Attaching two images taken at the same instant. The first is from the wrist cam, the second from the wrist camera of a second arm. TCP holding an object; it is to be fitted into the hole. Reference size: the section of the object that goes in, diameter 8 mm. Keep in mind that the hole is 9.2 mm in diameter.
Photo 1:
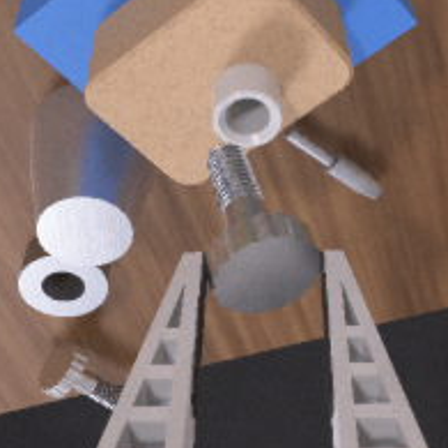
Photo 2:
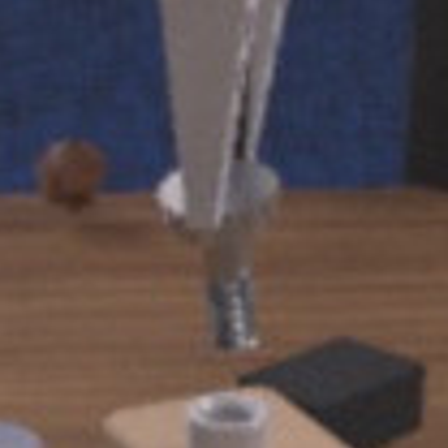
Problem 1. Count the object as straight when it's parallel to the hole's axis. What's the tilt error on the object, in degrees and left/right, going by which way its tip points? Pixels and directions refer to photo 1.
12° left
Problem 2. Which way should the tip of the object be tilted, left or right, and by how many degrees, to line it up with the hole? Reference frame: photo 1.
Right, 12 degrees
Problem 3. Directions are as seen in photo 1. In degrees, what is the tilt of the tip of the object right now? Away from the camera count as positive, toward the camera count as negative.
-4°
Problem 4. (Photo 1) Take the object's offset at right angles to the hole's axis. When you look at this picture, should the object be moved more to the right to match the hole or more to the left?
right
